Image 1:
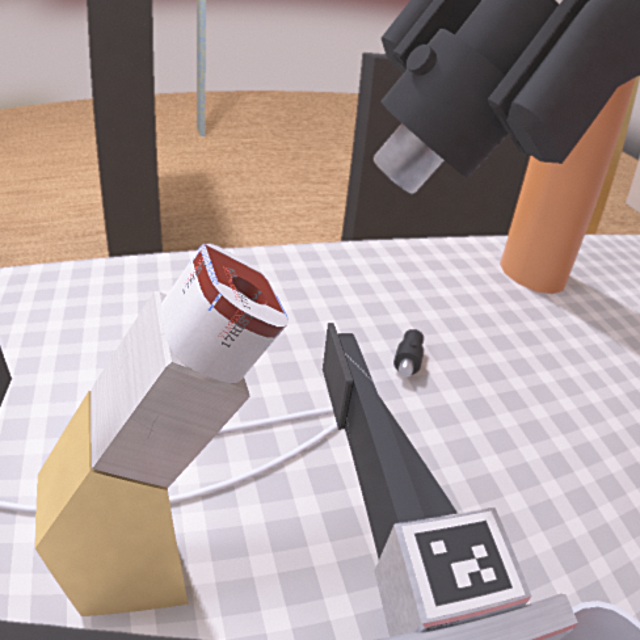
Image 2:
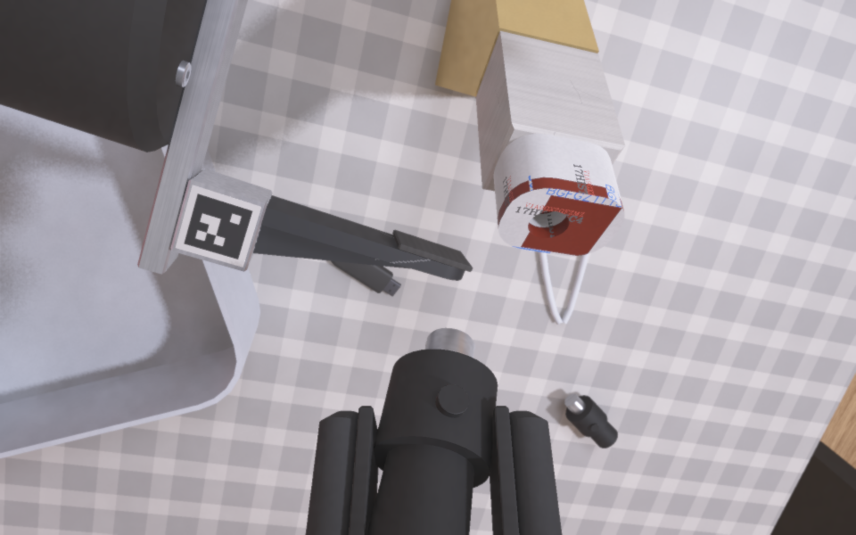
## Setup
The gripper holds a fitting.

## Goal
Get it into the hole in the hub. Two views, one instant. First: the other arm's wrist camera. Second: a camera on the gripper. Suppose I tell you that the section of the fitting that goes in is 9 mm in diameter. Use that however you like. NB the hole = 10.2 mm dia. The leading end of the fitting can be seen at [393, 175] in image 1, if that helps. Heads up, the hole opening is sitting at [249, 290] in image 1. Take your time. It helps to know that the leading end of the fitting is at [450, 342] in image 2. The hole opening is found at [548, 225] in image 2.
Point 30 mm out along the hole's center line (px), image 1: [326, 190]
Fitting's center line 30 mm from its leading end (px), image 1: [510, 39]
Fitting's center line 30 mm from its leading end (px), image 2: [423, 505]
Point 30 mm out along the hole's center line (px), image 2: [565, 329]
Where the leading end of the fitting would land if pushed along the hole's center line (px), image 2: [447, 181]
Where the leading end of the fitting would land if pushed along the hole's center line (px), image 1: [248, 354]

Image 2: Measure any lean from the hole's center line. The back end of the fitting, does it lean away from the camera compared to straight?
No

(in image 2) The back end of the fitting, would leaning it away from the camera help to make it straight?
Yes

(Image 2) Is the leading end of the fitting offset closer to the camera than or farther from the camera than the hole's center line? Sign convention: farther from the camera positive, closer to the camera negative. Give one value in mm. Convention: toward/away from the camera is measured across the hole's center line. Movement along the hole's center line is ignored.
-19.0

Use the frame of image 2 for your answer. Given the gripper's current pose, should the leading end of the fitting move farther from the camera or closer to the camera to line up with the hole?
Farther

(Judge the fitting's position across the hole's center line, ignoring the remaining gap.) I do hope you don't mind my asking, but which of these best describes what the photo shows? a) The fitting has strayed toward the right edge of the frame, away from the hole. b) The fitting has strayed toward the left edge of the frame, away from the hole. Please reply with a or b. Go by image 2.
b

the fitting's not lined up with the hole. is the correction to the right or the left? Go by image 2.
to the right
